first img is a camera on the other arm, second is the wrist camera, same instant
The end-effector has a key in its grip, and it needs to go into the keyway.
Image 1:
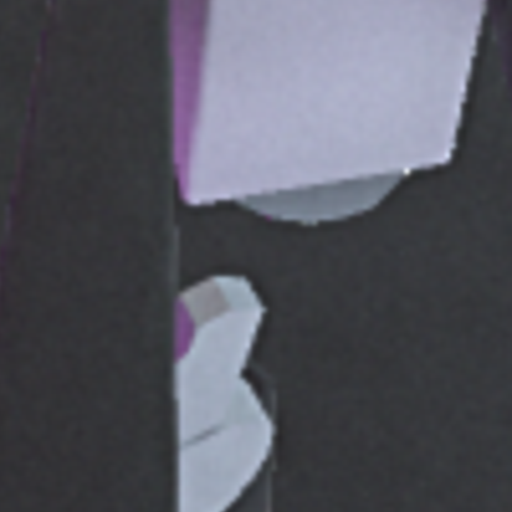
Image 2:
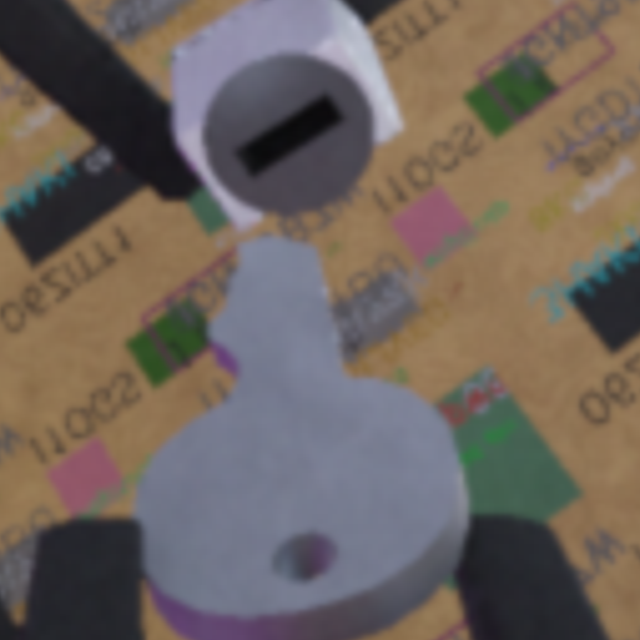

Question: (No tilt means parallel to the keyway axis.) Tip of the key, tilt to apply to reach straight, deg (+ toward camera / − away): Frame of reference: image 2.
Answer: -8°
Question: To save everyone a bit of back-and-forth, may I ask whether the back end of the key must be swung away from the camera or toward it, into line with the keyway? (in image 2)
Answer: Toward
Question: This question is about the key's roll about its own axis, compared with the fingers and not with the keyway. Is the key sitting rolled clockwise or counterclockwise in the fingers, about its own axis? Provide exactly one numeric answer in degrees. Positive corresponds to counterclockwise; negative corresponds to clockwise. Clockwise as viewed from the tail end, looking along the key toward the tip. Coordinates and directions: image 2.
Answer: 16
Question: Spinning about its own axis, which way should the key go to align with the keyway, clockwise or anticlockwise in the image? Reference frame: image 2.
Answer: It should go anticlockwise.
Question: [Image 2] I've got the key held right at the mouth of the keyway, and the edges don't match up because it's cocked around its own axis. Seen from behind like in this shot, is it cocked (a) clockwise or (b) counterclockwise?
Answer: a
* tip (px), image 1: (205, 302)
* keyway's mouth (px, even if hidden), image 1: (299, 115)
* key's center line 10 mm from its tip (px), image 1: (182, 374)
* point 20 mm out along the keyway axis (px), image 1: (267, 309)
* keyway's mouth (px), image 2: (289, 135)
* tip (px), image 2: (258, 252)
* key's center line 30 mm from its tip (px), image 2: (301, 517)
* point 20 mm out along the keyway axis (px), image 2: (310, 234)
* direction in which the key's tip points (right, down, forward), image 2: [-0.10, -0.42, 0.90]
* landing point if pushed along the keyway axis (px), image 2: (244, 162)
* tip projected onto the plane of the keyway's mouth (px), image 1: (230, 126)
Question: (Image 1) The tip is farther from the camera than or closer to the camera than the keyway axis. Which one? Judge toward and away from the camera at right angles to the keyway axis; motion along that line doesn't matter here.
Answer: closer
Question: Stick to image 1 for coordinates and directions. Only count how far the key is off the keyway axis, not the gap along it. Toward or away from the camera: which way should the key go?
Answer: Away from the camera
